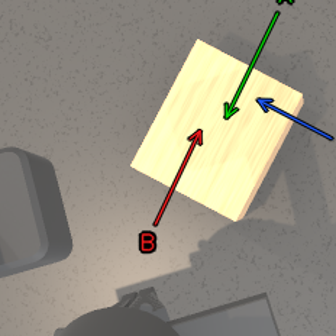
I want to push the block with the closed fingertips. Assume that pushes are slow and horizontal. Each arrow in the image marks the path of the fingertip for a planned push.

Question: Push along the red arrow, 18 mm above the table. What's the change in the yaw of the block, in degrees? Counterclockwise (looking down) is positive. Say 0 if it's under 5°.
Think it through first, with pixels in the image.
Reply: The push goes from (155, 224) to (199, 130).
In the image, it goes mostly up.
The center of mass is at (221, 133).
The push's line passes left of the center of mass.
Pushing up, left of the center of mass, turns it clockwise.
Answer: -11
